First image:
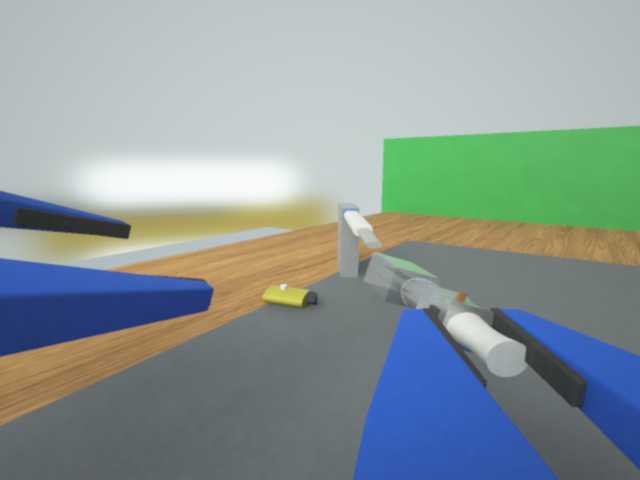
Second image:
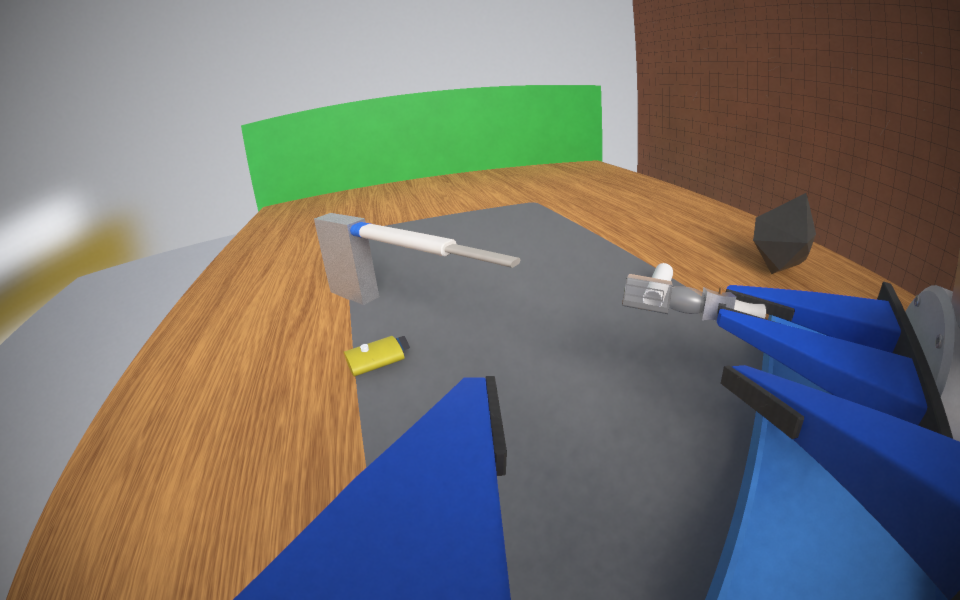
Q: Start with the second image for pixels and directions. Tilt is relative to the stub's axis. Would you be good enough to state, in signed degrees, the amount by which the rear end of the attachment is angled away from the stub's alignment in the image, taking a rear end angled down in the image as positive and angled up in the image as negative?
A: -4°

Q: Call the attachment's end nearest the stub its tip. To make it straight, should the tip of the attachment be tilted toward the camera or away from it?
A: The tip should be tilted 13° away from the camera.

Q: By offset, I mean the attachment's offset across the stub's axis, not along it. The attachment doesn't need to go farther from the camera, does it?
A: Yes, it does.
